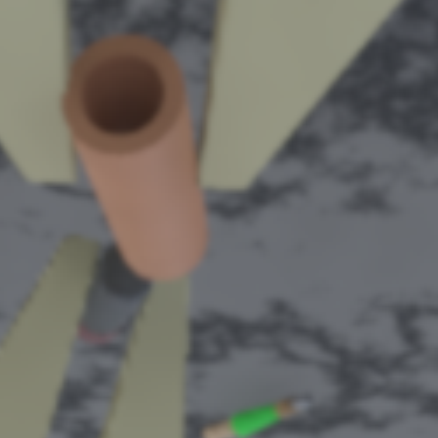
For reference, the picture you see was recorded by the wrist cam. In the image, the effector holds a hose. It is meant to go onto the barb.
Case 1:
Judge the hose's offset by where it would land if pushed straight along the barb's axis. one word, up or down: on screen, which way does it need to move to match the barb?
up

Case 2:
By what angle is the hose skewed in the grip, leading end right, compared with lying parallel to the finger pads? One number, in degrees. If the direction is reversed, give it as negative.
8.1

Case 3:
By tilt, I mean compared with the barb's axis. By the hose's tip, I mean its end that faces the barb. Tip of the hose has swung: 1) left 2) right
2

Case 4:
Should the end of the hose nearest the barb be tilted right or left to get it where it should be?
left

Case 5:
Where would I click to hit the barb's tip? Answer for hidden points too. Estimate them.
[140, 251]

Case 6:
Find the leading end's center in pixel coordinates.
[163, 237]

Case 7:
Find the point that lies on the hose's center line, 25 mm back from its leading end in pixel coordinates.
[148, 184]

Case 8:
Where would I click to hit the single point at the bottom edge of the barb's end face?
[140, 271]

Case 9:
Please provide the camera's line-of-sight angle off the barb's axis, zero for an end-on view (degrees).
23.3

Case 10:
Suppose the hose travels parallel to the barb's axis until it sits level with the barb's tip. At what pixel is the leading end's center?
[140, 269]

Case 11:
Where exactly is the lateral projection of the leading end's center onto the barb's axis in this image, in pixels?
[163, 218]

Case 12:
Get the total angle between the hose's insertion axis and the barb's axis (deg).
20.2
